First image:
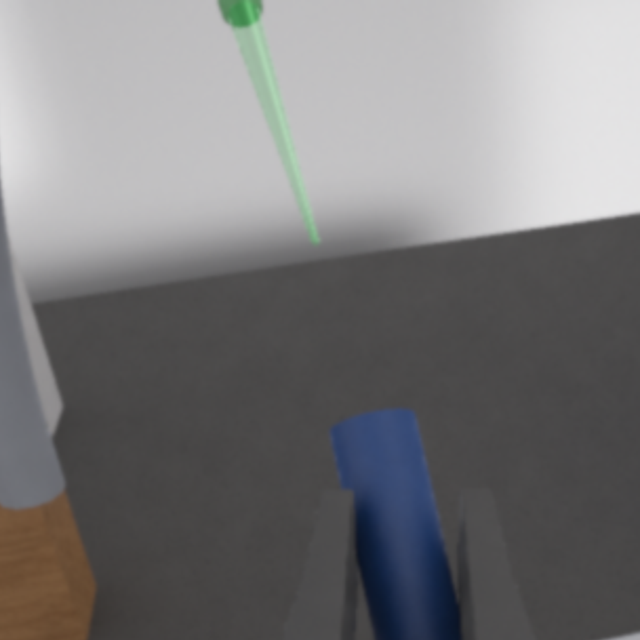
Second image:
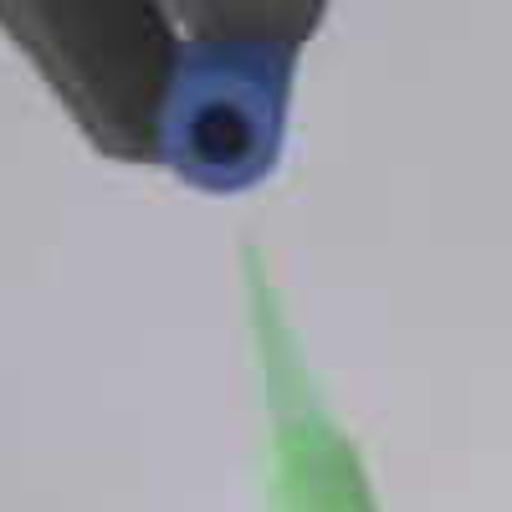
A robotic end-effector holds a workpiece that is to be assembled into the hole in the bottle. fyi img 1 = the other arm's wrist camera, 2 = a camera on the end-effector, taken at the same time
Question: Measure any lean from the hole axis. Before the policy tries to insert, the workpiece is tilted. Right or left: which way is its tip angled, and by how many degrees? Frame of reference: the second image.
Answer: Left, 9 degrees
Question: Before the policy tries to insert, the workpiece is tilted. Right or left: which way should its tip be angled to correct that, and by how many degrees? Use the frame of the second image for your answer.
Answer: Right, 9 degrees
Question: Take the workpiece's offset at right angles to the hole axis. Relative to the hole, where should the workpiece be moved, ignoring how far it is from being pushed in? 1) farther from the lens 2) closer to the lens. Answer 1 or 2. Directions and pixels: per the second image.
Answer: 1
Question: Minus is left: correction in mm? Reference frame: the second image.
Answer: -4 mm
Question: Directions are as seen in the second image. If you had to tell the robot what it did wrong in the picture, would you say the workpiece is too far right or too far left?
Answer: I'd say it's too far right.
